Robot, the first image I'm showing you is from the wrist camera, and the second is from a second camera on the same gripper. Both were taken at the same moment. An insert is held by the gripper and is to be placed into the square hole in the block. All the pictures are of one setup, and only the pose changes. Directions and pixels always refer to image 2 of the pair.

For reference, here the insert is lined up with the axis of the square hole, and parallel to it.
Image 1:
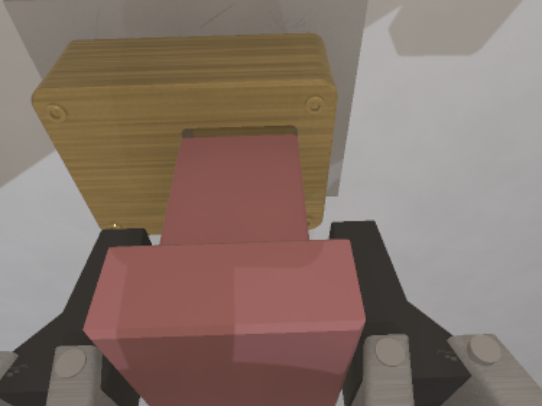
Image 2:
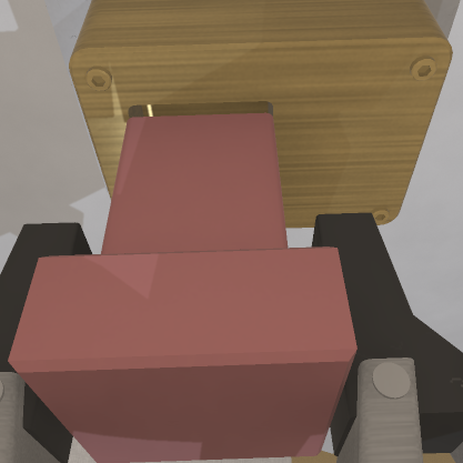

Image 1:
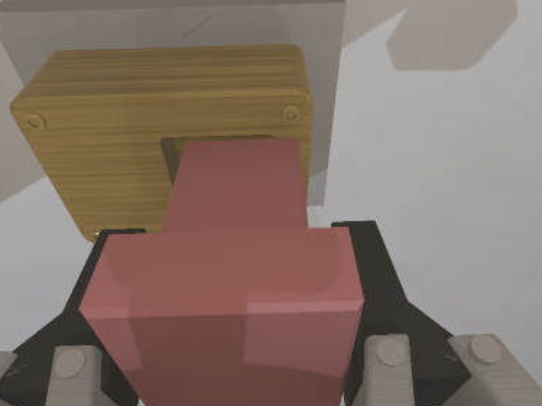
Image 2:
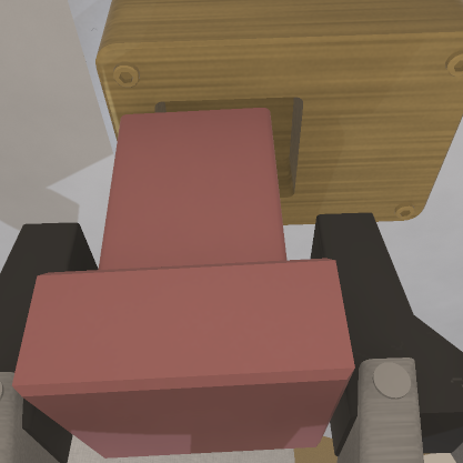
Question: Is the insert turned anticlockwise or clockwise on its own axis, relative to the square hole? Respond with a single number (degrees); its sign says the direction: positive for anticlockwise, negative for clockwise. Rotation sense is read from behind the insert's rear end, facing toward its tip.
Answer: 1
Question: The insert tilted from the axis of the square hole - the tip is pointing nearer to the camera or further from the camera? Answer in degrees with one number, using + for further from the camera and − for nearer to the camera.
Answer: -3
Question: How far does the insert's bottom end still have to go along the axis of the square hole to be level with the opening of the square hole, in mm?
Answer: 2.3 mm
